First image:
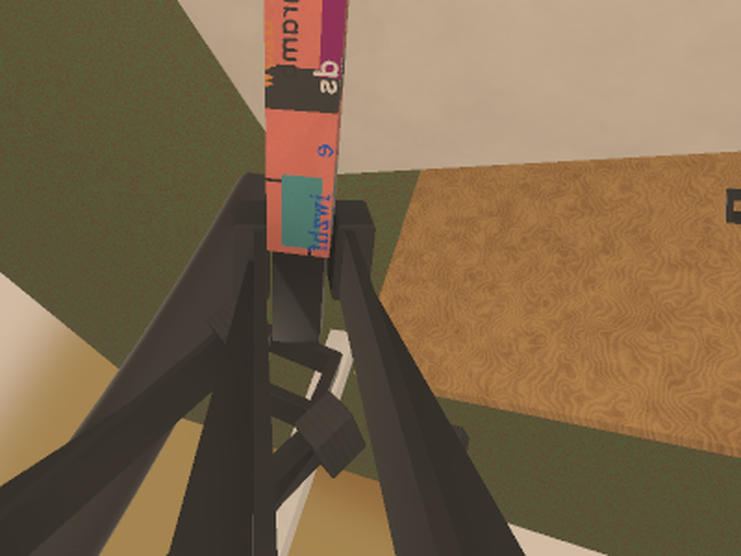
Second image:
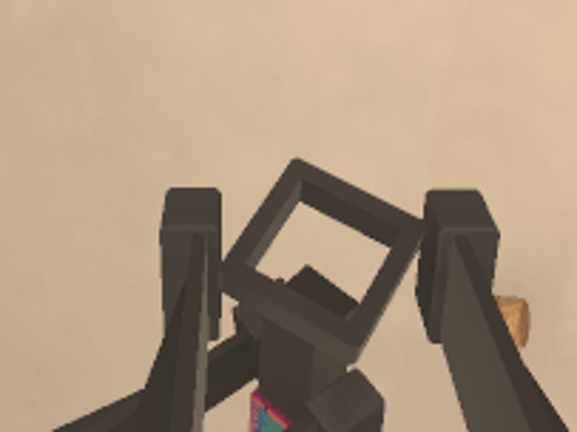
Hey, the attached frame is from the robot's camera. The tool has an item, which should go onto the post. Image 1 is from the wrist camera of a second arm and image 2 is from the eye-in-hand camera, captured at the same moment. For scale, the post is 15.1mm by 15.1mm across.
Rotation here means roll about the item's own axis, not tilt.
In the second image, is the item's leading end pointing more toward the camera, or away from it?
Away

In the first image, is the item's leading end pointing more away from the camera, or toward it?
Toward

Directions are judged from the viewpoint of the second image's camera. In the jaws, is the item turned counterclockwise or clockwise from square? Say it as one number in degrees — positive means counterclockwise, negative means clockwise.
-31
